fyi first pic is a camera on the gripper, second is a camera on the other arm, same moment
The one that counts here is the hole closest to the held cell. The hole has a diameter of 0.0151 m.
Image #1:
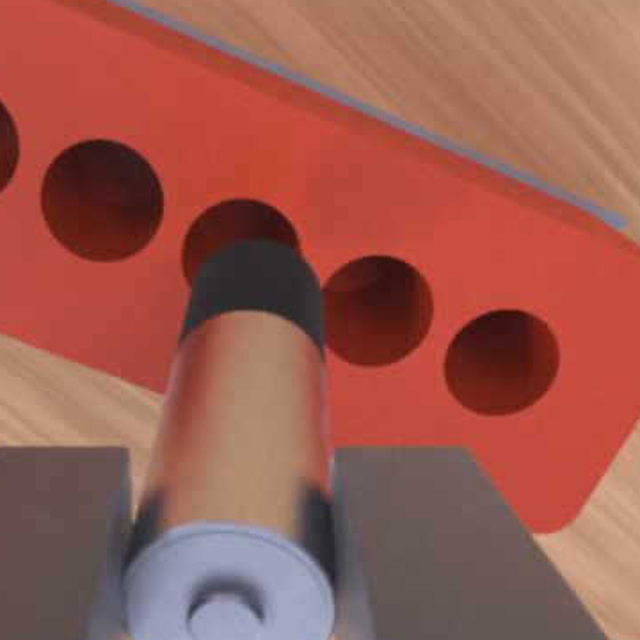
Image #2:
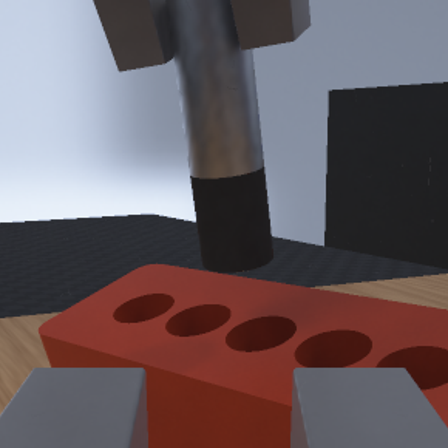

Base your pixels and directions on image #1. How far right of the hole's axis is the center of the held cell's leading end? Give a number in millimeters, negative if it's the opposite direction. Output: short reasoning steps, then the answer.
Tip at (256, 300), hole at (241, 258)
Gap along the axis ≈ 16.4 mm
Pushed straight in, it lands at (253, 259)
Its miss has a component of 11.6 px right
Scale that way ≈ 8.04 px/mm
Offset = 11.6 / 8.04 = 1.4 mm
=> +1.4

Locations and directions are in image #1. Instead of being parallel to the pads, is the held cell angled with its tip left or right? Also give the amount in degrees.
right, 4 degrees

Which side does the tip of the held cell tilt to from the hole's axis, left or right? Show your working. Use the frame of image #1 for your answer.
Tip at (256, 300)
50 mm back along its center line: (226, 613)
If it were straight, that would be at (275, 548)
The difference has a component of 53.1 px left
At about 15.81 px/mm, that's 53.1 / 15.81 = 3.4 mm
Its rear end leans asin(3.4 / 50) = 4° that way, so its tip points right
=> right

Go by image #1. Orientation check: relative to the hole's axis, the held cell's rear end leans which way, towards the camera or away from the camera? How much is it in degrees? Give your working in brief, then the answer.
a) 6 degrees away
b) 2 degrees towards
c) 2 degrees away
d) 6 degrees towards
If it were straight, the held cell would be seen about 18° from end-on
It's seen about 24° from end-on
Its rear end leans 24 - 18 = 6° away from the camera, so its tip points towards the camera
=> a
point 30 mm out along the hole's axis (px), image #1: (244, 342)
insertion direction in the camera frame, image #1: [0.00, -0.40, 0.91]
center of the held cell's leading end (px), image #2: (238, 261)
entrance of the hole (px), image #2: (260, 333)
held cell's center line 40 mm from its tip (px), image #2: (212, 51)
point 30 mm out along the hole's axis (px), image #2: (230, 196)
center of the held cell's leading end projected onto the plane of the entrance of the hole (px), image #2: (254, 333)

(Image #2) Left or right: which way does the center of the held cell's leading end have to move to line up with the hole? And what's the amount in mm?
right, 1.3 mm

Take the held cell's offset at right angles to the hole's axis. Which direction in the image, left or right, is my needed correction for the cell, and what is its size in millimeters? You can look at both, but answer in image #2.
Right, 1.3 mm

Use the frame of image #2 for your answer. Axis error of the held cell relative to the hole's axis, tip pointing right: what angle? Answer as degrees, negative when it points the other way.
-6

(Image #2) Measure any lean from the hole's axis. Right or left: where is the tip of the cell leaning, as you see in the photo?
left
